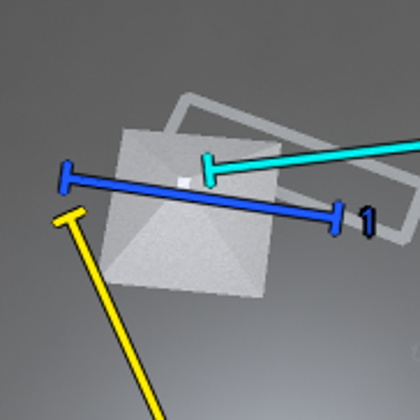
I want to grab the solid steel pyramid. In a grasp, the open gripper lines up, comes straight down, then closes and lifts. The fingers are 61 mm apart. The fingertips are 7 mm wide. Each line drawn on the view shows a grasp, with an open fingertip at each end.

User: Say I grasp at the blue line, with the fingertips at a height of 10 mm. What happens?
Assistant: It slips out of the fingers as they lift.
